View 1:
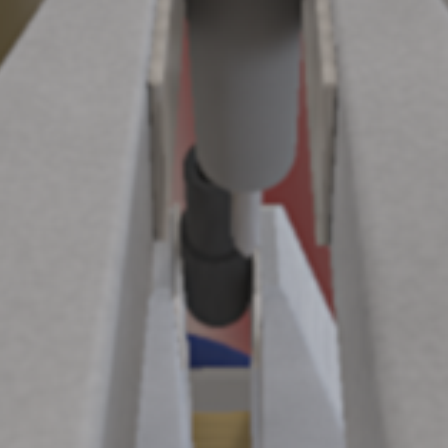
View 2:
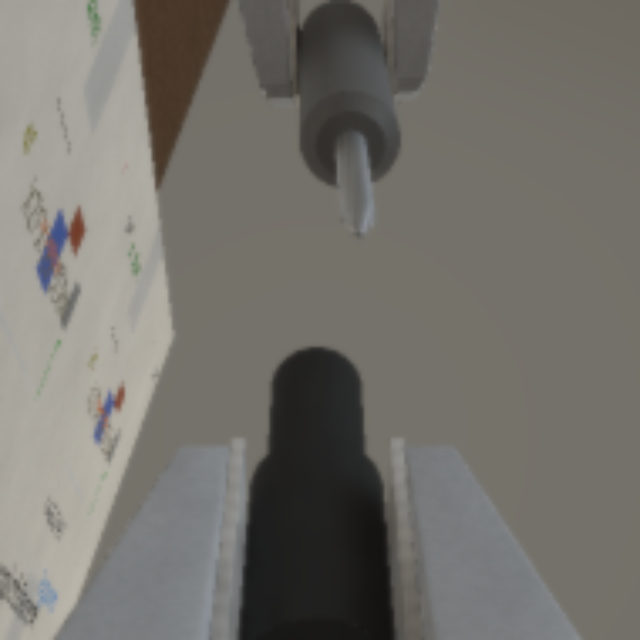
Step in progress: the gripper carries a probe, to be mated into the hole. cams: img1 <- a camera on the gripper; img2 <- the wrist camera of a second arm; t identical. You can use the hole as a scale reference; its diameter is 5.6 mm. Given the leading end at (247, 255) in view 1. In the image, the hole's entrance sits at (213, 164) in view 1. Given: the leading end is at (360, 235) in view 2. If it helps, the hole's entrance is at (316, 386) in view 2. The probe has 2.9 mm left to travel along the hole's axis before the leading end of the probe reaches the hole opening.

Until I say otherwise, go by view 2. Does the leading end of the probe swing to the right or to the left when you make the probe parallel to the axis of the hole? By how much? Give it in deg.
Left, 1°
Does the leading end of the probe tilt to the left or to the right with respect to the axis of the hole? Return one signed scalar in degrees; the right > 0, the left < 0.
1
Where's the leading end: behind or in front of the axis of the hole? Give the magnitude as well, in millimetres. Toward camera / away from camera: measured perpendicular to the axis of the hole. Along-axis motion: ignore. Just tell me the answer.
In front, 16 mm
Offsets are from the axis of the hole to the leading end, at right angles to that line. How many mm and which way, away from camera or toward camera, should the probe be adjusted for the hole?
16 mm away from the camera.
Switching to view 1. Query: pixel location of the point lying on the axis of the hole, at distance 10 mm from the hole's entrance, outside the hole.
(212, 133)
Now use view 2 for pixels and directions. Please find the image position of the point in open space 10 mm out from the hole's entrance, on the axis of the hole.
(316, 347)
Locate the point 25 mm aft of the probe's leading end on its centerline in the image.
(352, 161)
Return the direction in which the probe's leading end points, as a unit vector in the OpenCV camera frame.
[0.01, 0.48, -0.88]
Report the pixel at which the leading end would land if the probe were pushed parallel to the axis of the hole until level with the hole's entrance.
(360, 245)
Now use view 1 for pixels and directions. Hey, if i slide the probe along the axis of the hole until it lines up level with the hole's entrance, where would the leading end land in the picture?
(247, 263)
